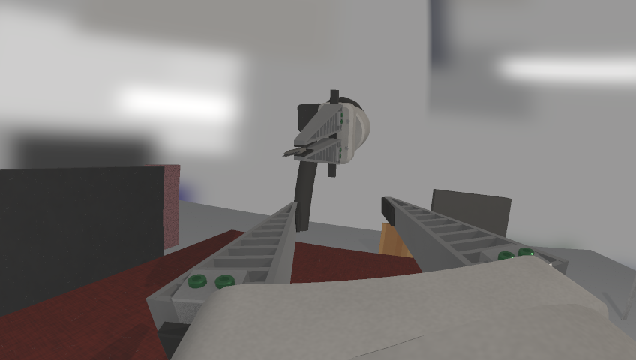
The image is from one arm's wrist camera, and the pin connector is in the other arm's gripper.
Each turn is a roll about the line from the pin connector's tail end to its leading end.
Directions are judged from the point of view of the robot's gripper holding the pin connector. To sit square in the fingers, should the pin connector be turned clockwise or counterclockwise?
Counterclockwise

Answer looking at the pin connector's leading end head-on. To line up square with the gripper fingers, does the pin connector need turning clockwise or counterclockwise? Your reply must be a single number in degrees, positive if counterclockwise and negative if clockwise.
-17

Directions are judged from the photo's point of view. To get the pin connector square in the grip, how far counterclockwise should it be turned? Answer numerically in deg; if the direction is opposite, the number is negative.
-17

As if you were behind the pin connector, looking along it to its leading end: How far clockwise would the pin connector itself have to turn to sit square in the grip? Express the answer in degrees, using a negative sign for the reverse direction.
-17
